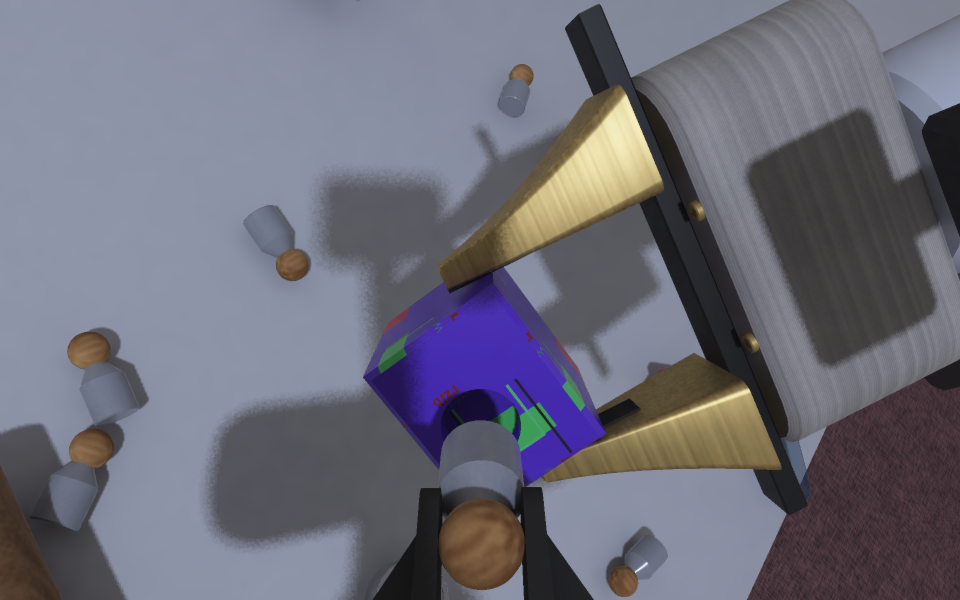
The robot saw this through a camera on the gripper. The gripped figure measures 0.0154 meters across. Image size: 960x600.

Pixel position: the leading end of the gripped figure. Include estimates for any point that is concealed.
[480, 454]
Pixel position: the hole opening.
[480, 426]
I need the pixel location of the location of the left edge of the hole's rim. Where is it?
[440, 427]
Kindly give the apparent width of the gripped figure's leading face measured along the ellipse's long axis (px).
74
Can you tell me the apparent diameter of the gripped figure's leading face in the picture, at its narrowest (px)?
64
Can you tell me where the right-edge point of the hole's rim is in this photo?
[521, 426]
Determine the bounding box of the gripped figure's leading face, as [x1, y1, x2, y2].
[443, 421, 517, 485]
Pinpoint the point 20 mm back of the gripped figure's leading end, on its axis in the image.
[481, 518]
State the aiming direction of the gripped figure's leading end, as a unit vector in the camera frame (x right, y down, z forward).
[0.00, -0.34, 0.94]
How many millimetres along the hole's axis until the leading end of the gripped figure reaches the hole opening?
23.7 mm
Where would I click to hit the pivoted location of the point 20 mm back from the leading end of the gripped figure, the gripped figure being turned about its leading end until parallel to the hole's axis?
[481, 507]
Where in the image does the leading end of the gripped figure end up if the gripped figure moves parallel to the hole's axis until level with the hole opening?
[480, 408]
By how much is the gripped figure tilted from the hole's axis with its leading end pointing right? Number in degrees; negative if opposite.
0
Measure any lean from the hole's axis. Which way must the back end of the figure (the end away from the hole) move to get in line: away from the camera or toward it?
Toward it
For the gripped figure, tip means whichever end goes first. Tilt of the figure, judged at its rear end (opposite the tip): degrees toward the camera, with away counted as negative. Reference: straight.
-6°
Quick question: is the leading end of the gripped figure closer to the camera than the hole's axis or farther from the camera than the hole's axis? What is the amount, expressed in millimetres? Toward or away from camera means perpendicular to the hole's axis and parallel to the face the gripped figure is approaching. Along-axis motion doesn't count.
4.6 mm closer
